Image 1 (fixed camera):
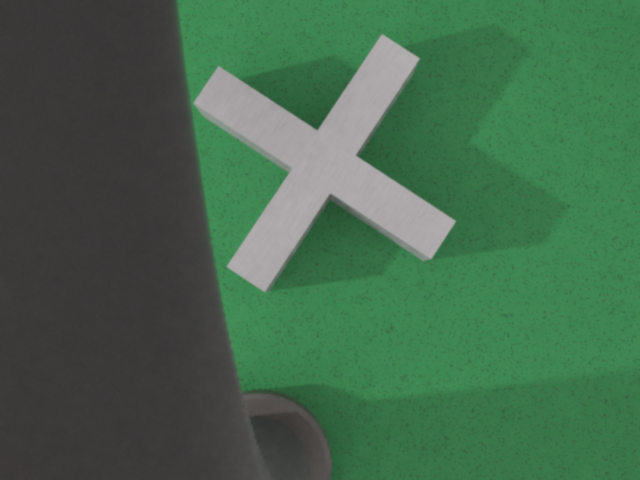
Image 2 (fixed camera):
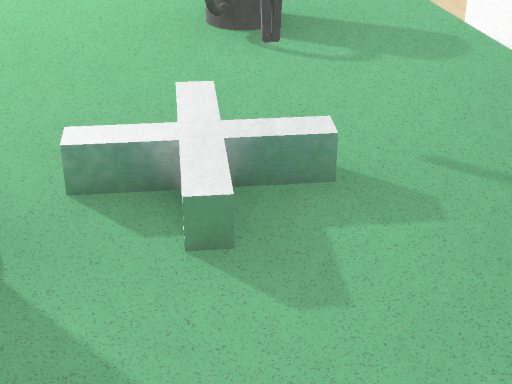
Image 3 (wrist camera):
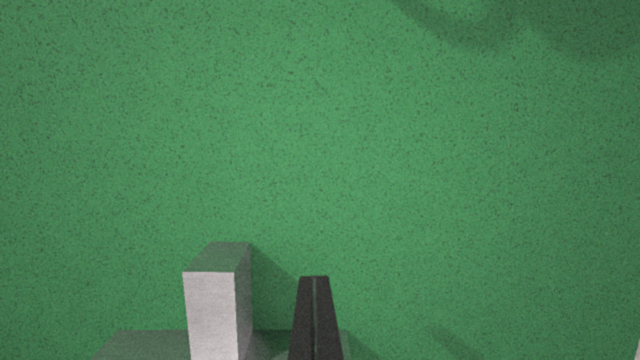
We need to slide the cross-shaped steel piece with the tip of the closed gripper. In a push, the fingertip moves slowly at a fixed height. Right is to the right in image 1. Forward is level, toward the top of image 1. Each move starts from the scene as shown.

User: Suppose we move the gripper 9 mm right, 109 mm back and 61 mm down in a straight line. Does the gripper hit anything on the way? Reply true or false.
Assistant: true

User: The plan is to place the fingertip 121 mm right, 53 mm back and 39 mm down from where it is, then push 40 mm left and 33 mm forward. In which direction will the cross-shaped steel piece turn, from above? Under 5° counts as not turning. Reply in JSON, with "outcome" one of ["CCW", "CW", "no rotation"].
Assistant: {"outcome": "CCW"}

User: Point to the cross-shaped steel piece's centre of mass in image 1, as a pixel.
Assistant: (323, 166)

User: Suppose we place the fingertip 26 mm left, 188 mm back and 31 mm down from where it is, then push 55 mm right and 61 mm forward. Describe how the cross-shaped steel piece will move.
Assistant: It slides along with almost no turn.

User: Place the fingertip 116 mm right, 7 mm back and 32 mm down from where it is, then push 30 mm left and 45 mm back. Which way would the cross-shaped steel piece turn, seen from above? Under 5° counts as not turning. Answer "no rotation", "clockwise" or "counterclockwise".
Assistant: no rotation

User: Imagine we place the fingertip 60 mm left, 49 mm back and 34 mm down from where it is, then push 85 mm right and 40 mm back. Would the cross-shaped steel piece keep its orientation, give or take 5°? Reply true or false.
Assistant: true
